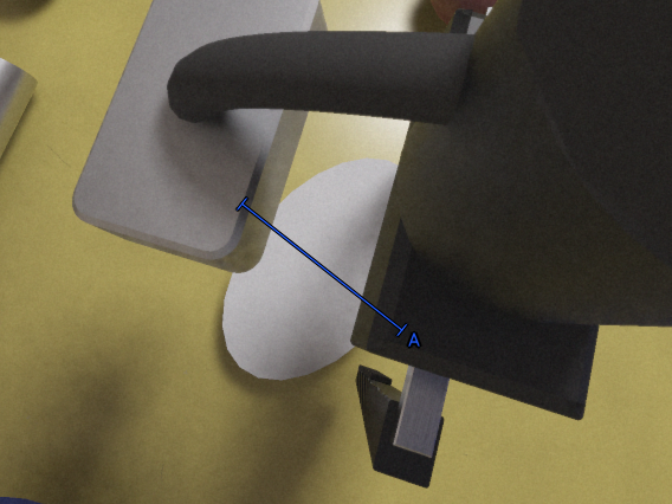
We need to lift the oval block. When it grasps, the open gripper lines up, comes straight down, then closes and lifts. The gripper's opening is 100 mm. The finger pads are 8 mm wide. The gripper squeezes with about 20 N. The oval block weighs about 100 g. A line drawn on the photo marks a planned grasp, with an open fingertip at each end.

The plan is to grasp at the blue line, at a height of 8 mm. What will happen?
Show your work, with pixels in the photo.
Open fingertips: [242, 203] and [401, 330]
Way in: clear.
The fingers overlap it by 8 mm from their tips.
Width at the pads: 73 mm
Once gripped, the pads press on it head-on.
Weight: about 100 g
Center of mass: [324, 265], 3 mm horizontally from the middle of where it's gripped
The pads can hold that.
Answer: It's held firmly, and lifts cleanly.
